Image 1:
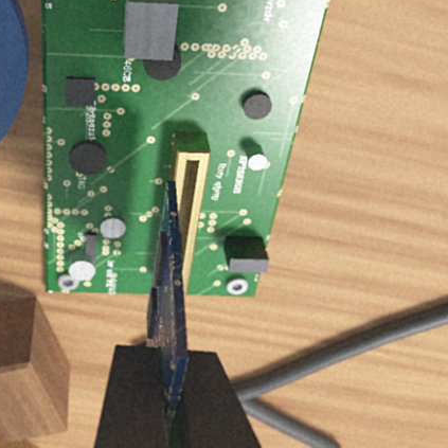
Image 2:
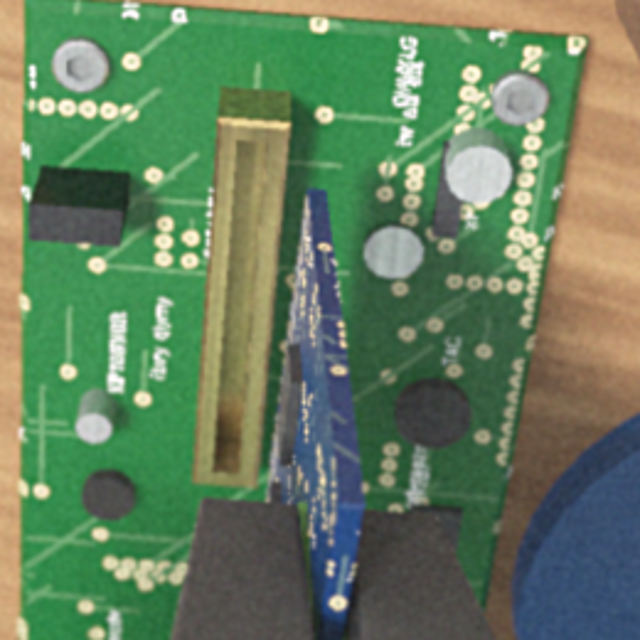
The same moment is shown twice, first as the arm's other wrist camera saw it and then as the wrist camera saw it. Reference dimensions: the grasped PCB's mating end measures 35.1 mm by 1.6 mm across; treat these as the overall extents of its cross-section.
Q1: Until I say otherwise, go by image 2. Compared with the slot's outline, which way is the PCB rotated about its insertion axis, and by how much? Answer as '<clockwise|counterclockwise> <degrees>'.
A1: clockwise 2

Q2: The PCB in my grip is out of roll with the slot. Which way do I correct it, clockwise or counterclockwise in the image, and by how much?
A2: Counterclockwise, by 2°.

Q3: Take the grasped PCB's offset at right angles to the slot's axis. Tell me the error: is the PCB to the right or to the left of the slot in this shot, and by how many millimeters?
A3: To the right, 5.1 millimeters

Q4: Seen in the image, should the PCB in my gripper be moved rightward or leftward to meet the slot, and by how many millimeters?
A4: Leftward, 5.1 mm

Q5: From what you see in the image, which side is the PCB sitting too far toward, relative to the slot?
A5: The right

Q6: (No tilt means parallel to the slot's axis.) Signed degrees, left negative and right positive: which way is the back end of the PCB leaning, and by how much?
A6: +3°
